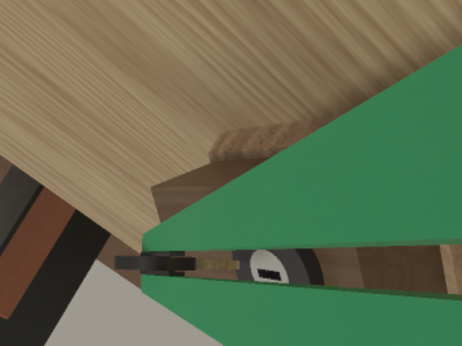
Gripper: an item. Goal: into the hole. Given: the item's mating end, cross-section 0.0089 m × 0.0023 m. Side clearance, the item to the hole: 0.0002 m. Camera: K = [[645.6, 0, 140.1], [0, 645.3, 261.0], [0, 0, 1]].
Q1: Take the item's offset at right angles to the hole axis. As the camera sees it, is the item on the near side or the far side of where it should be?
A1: the far side

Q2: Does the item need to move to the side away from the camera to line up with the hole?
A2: No

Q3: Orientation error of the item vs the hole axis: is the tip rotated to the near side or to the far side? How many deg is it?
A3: Far side, 20 degrees

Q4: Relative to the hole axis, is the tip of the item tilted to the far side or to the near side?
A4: Far side

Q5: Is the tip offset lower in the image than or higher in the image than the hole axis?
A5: Higher
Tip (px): x=236, y=264
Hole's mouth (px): x=269, y=274
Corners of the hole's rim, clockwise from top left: x=256, y=268, x=279, y=271, x=282, y=281, x=259, y=277
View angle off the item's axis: 40 degrees
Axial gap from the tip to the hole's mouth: 3.3 mm
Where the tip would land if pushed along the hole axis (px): x=244, y=260
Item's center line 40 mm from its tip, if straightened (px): x=118, y=323
